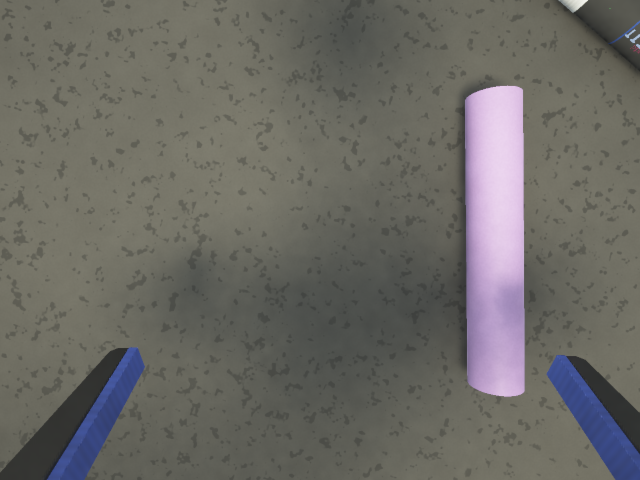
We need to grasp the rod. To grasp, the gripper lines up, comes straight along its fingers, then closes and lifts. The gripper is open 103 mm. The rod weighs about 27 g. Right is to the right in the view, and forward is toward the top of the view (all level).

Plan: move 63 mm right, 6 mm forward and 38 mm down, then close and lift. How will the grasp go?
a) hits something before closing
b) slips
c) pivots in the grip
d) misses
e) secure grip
e
